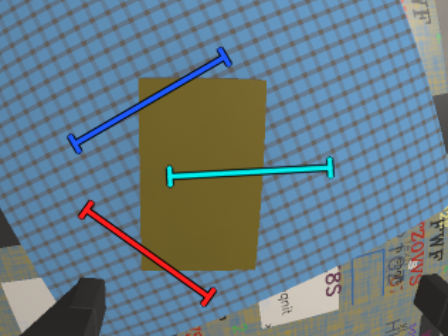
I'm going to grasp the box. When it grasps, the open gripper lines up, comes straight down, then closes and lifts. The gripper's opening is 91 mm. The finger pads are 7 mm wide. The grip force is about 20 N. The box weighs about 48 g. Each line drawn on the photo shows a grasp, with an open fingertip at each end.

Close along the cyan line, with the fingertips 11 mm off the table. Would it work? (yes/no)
no
